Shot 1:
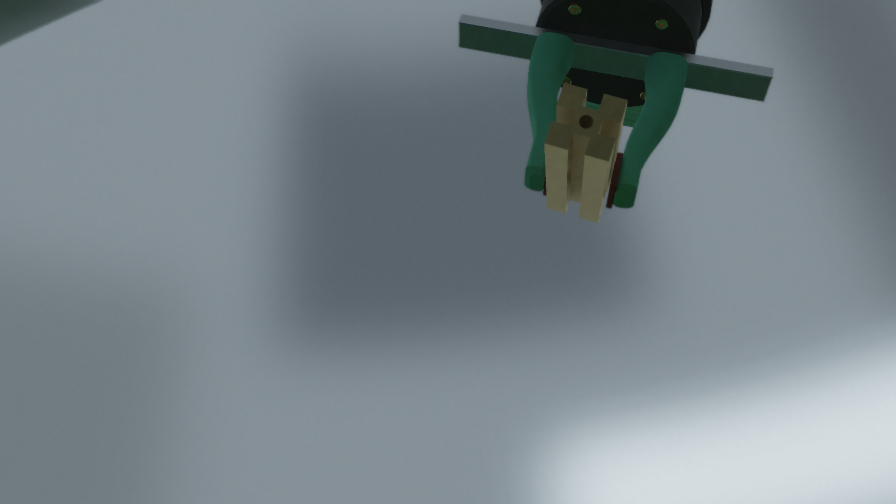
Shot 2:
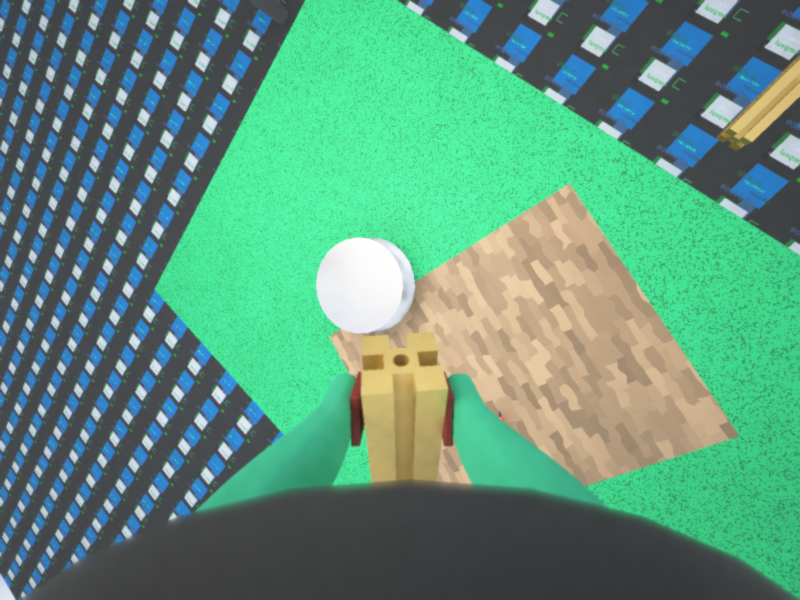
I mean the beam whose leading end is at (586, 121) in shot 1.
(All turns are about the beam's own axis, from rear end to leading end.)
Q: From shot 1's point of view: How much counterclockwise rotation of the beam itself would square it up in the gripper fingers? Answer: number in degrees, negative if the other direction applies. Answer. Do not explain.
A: 5
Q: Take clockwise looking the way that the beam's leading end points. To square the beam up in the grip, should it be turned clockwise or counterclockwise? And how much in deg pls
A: 5 deg clockwise
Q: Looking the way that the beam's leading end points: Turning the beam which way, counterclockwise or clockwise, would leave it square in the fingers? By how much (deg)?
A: 5 deg clockwise
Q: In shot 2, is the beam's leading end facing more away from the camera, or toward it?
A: Away
